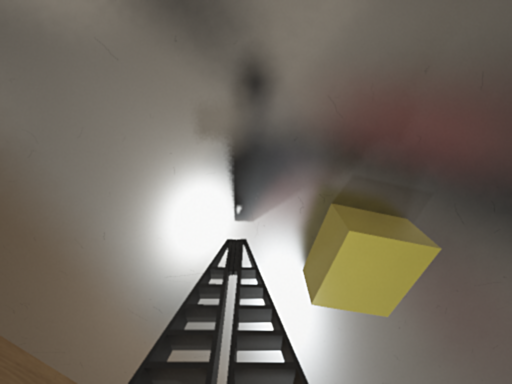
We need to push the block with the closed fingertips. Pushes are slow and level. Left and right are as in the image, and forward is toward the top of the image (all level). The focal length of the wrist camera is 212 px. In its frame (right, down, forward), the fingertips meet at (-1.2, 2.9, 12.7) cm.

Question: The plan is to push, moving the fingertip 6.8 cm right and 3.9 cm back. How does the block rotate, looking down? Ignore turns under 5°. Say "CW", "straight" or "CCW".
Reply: CCW

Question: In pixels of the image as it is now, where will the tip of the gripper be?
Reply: (338, 286)

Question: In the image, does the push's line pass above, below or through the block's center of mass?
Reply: Below it

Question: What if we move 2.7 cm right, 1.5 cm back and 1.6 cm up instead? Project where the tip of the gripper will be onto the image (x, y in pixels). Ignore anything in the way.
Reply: (283, 279)
